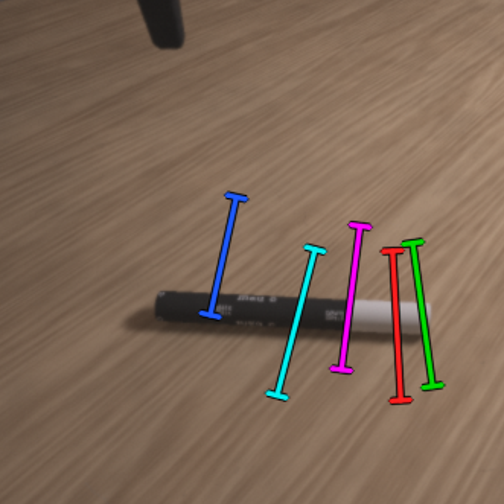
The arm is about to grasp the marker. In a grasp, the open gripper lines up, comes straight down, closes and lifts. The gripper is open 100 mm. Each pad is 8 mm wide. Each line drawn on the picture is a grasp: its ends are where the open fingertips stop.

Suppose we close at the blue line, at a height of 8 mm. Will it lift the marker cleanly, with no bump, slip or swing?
No.
